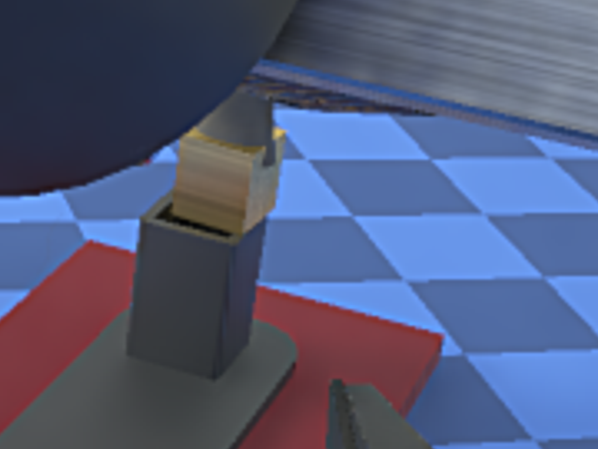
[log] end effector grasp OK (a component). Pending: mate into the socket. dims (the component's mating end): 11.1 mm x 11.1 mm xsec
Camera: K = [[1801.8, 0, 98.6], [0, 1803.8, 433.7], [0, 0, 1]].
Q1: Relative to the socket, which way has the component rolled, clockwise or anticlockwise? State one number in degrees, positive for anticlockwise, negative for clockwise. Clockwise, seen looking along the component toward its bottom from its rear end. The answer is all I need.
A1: -5
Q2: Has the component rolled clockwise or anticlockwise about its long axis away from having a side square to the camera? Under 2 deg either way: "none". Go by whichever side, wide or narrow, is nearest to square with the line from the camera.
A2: clockwise
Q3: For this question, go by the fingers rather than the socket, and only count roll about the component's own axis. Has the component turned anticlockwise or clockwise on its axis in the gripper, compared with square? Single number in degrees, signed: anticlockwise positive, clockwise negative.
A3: -5
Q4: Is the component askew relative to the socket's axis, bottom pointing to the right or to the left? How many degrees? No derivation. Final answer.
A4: 0 deg
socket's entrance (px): (204, 214)
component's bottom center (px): (223, 213)
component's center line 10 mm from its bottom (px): (232, 147)
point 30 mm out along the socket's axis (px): (231, 7)
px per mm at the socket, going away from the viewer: 2.9
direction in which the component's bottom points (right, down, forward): [-0.08, 0.85, 0.52]
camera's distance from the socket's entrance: 25.8 cm
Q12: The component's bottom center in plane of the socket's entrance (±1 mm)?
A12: yes
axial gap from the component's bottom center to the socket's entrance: 0 mm
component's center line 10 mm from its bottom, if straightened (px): (232, 147)
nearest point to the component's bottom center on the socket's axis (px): (205, 212)
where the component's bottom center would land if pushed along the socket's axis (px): (223, 214)
